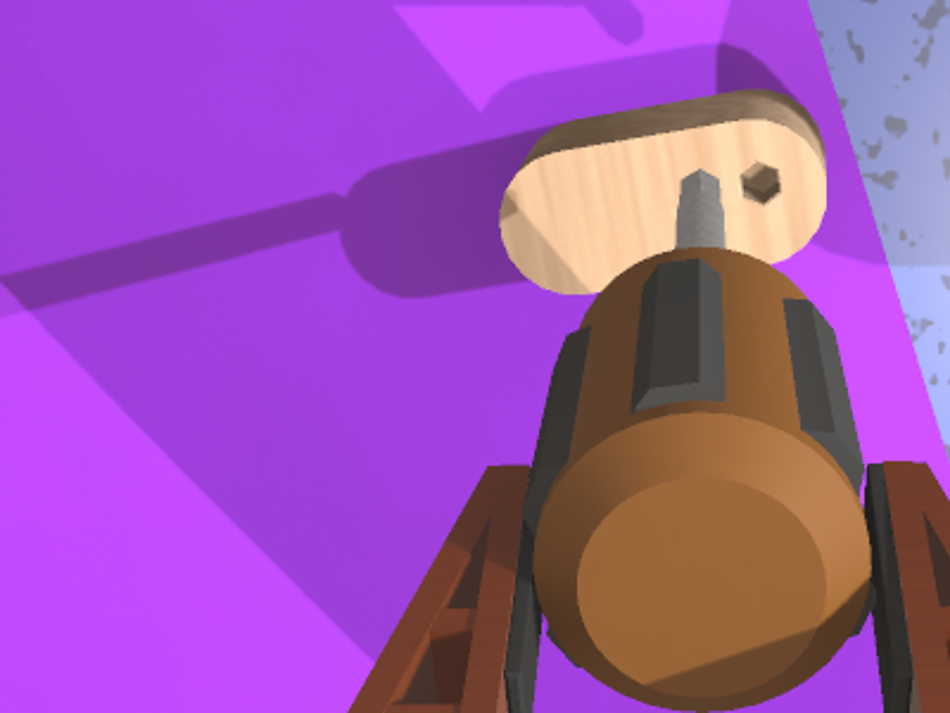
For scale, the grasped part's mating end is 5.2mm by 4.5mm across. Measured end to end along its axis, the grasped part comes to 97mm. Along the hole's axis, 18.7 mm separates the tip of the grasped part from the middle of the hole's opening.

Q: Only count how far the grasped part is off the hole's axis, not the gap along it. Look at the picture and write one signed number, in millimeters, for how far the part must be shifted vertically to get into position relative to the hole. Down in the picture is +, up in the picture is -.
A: +4 mm

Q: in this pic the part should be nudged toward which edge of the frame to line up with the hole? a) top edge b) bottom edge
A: b

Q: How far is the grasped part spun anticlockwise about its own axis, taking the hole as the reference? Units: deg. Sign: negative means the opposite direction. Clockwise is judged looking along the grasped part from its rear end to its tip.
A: -9

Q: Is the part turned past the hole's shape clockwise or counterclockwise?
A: clockwise

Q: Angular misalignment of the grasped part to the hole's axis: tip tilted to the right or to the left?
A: Left

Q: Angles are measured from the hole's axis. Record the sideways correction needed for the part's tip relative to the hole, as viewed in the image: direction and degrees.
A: Right, 3°

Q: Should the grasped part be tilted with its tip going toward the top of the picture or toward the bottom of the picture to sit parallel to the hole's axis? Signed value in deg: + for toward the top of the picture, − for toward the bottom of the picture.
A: 0
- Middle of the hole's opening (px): (759, 184)
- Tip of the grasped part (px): (700, 190)
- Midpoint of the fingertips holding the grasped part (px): (705, 499)
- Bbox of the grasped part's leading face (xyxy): [680, 169, 719, 210]
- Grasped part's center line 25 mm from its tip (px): (700, 254)
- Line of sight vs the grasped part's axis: 15 degrees
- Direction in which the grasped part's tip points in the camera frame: [0.05, -0.42, 0.90]
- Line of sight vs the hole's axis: 14 degrees
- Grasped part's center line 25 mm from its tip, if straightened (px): (686, 254)
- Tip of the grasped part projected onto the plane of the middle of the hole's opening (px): (708, 151)
